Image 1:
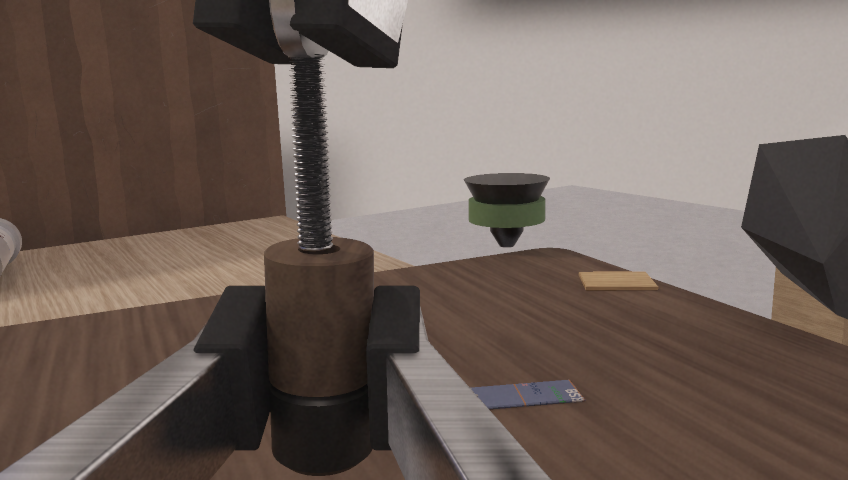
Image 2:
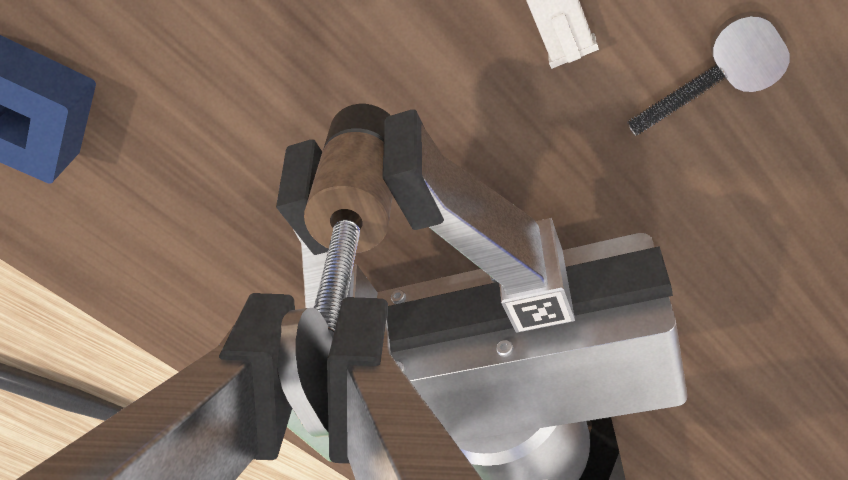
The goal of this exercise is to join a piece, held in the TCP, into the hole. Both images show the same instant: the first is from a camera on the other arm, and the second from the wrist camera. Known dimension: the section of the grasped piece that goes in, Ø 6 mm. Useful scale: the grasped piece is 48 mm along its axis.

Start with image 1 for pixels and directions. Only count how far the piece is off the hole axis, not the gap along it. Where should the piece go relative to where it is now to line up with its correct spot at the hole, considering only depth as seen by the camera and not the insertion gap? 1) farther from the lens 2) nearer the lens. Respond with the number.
1
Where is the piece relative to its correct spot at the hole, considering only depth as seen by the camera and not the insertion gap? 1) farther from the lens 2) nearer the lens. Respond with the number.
2
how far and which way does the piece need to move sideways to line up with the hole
0.6 mm right
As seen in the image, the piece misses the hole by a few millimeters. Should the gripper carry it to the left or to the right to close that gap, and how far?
To the right, 0.6 mm
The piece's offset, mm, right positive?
-0.6 mm
